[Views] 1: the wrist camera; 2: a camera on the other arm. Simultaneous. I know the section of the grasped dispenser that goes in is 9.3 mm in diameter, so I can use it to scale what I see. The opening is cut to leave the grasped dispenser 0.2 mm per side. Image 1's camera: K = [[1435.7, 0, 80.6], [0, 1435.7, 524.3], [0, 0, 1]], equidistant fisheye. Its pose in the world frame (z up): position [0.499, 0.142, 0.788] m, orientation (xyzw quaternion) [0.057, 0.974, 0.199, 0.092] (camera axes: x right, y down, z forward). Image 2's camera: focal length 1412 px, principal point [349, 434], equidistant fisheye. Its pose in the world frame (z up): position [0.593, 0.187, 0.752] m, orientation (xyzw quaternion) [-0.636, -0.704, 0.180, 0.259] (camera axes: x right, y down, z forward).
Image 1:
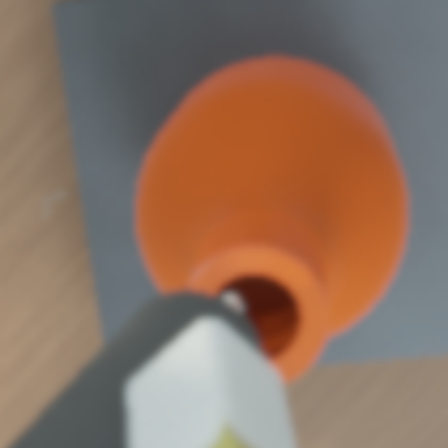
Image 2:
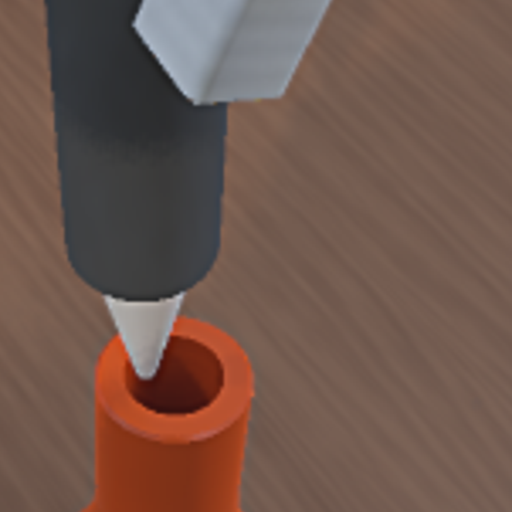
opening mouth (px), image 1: [255, 318]
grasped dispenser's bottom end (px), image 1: [230, 303]
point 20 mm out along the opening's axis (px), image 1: [245, 376]
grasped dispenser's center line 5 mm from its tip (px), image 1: [221, 316]
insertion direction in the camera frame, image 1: [0.16, -0.40, 0.90]
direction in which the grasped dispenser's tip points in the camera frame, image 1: [0.27, -0.38, 0.88]
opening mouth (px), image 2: [174, 374]
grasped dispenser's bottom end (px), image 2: [146, 369]
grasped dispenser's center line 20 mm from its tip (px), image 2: [142, 239]
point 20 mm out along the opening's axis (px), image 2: [183, 229]
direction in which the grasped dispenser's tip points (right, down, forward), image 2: [-0.11, 0.49, 0.86]
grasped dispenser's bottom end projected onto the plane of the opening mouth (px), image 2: [145, 388]
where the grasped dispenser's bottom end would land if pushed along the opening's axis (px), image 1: [232, 296]

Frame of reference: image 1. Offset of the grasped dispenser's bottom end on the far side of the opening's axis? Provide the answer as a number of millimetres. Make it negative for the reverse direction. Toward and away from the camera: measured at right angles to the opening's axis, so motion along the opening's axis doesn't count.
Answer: -1.7

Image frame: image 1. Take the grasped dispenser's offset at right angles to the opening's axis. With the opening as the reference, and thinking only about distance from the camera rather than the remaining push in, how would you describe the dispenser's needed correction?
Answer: Further from the camera
